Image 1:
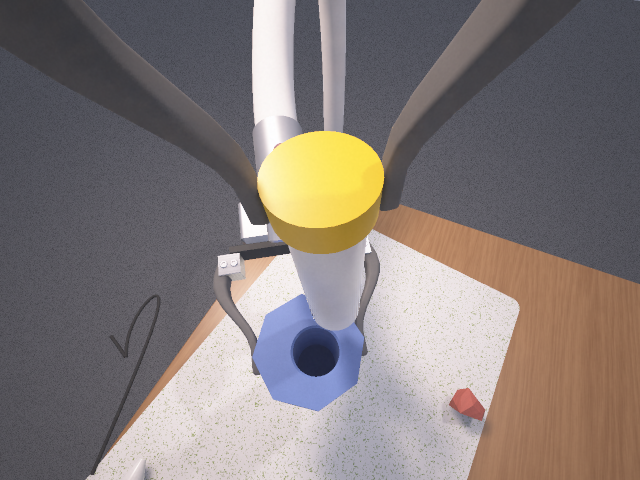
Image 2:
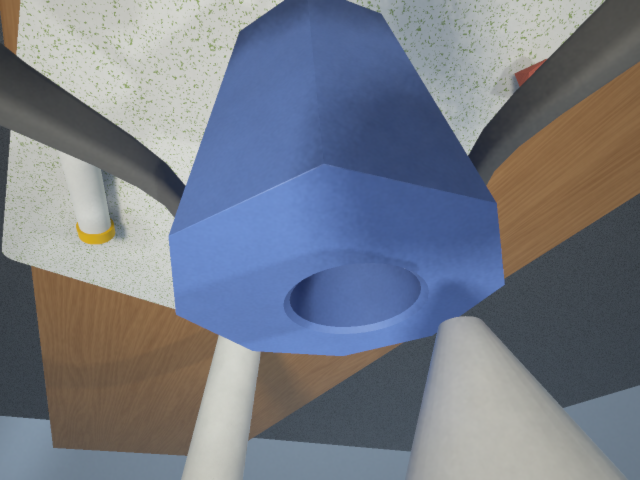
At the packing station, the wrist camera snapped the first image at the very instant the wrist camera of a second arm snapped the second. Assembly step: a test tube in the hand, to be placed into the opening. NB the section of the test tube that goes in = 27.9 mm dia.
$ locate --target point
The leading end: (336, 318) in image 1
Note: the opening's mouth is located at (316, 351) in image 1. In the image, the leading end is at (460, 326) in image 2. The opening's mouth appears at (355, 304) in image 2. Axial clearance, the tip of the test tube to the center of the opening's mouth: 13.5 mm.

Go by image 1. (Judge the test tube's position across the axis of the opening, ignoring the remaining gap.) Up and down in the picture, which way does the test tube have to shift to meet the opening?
Down
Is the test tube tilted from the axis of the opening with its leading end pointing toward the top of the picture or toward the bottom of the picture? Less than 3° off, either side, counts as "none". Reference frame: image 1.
none
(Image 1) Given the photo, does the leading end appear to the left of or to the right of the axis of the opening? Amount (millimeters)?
12.7 mm right
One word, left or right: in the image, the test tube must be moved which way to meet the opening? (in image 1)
left
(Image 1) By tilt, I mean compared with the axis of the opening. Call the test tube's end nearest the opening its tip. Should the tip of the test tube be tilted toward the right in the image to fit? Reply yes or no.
no
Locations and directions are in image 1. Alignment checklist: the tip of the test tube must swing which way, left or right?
left
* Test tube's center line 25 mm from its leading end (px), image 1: (334, 306)
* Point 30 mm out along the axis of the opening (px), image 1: (315, 341)
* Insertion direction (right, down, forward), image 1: [-0.01, 0.49, 0.87]
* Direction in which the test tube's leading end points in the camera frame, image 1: [0.08, 0.50, 0.86]
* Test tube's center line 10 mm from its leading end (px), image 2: (479, 391)
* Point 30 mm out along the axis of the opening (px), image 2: (377, 463)
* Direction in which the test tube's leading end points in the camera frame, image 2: [0.03, -0.75, 0.66]
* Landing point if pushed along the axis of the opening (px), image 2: (436, 259)
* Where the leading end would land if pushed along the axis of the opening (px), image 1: (335, 323)
